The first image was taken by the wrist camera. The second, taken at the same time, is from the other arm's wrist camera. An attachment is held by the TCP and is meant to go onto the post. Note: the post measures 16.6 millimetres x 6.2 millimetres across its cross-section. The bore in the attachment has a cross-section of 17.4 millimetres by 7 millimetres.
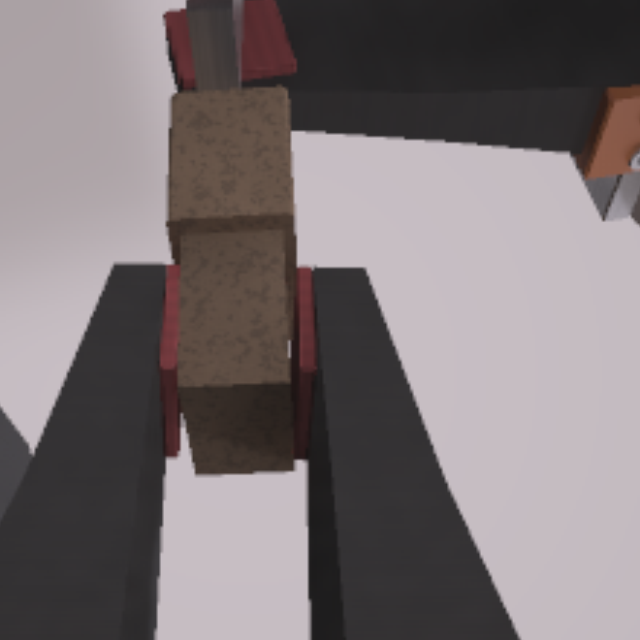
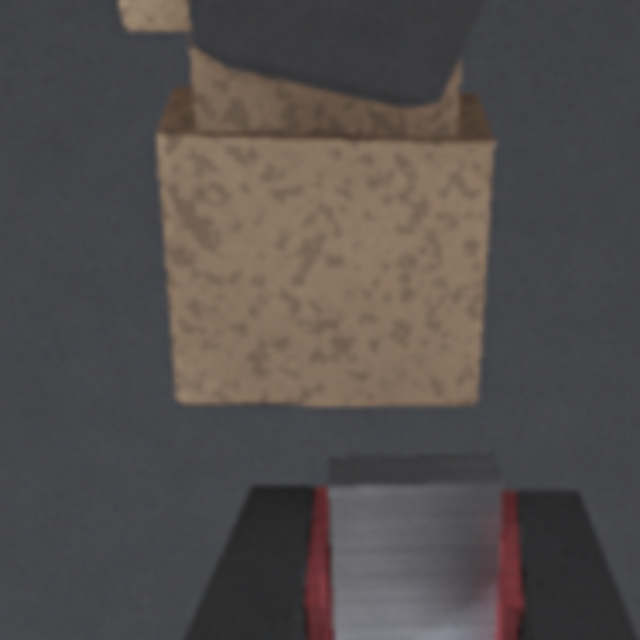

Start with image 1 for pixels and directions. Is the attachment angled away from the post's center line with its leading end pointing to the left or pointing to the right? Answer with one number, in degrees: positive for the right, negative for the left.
-1.4
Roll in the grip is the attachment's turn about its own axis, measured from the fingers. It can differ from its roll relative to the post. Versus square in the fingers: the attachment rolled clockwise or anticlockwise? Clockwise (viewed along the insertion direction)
Anticlockwise
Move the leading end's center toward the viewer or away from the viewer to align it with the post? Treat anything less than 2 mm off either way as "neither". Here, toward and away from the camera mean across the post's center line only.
Toward
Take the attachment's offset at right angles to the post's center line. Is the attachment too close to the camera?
No.
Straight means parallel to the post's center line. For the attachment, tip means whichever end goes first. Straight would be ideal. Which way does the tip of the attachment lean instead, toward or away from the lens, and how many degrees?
Away from the lens, 1.9°
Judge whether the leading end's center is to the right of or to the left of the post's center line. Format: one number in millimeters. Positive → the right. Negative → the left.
+3
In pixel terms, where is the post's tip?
(214, 58)
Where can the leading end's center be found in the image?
(235, 159)
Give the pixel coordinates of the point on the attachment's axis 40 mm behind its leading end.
(239, 398)
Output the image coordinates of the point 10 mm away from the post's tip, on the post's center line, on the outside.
(213, 109)
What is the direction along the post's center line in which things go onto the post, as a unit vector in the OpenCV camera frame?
[0.01, -0.84, 0.54]
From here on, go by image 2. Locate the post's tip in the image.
(414, 469)
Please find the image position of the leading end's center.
(328, 368)
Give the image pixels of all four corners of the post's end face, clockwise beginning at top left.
(328, 457), (495, 453), (502, 482), (328, 486)
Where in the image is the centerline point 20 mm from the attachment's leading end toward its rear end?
(327, 143)
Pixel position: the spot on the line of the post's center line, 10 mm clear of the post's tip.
(414, 373)
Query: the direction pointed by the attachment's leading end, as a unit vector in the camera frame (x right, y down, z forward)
[-0.04, 0.83, 0.56]
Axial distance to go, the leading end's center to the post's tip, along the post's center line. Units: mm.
12 mm
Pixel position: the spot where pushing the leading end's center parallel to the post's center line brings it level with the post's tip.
(332, 483)
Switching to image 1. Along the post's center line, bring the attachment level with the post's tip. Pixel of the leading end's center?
(236, 99)
